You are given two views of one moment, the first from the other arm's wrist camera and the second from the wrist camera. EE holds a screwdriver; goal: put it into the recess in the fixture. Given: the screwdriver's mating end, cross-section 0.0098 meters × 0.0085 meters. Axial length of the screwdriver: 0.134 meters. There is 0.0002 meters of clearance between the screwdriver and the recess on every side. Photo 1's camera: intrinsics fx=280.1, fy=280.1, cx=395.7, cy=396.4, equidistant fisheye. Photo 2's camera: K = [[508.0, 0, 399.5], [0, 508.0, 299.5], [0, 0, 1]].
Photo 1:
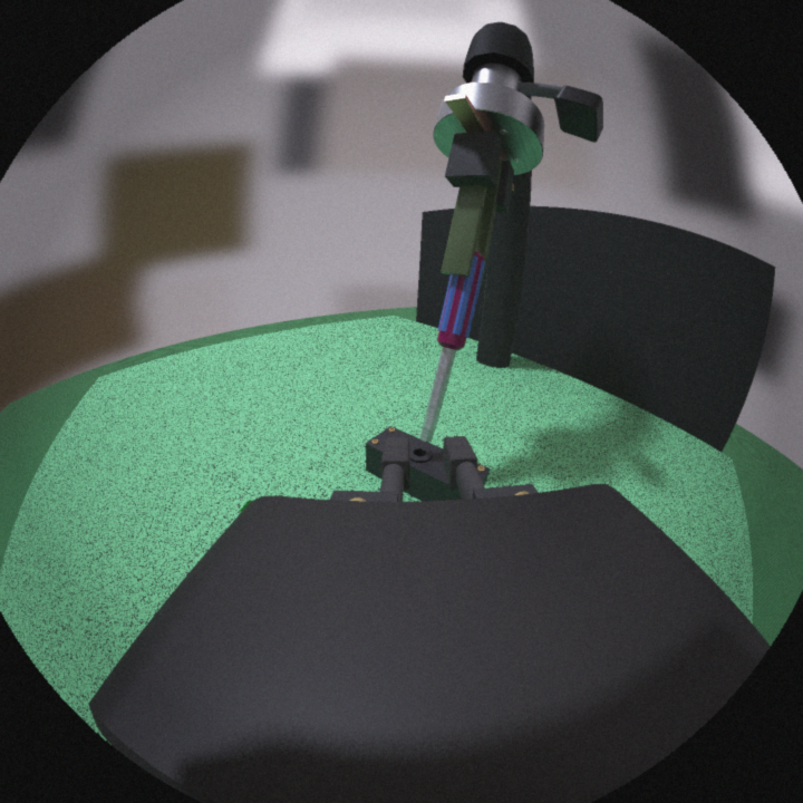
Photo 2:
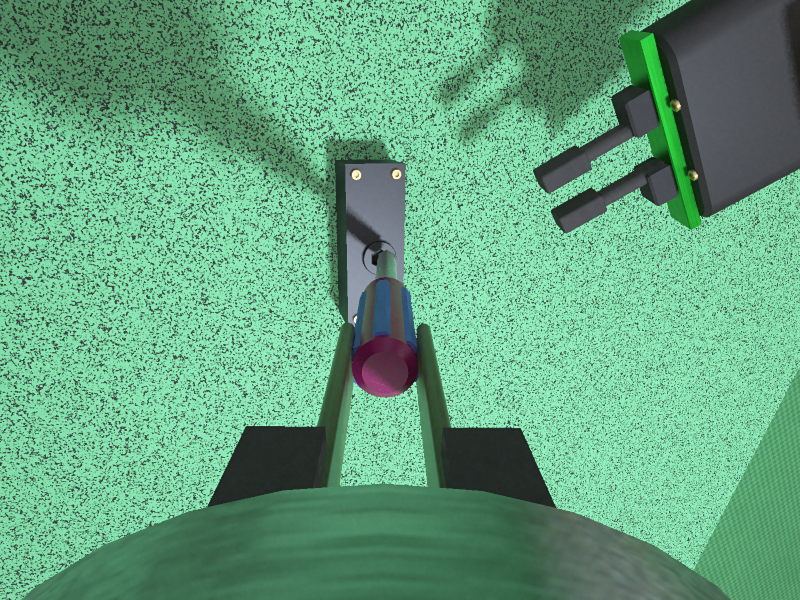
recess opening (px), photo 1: [419, 452]
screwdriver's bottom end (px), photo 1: [425, 440]
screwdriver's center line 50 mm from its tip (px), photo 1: [443, 372]
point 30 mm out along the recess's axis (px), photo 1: [423, 417]
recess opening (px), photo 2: [380, 258]
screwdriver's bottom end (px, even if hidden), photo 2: [386, 258]
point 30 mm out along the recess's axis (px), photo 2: [395, 273]
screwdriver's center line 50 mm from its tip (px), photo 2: [386, 285]
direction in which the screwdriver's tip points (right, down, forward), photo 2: [-0.02, -0.32, 0.95]
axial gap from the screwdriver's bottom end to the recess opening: 1.3 cm
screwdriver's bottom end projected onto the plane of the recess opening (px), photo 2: [380, 252]
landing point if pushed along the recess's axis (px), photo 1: [423, 454]
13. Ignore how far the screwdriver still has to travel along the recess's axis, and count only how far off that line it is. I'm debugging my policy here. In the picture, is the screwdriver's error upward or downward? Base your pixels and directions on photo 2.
Upward
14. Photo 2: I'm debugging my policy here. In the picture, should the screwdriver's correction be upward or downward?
Downward
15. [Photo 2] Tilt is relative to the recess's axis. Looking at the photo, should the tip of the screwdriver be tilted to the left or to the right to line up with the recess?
To the left.
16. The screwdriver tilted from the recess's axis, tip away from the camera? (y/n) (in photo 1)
no
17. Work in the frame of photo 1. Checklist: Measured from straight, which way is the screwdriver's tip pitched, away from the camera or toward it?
The tip is pitched 14° toward the camera.
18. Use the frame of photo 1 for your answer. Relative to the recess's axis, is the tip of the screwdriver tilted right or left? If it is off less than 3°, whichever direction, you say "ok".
left
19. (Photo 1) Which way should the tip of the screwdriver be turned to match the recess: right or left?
Right
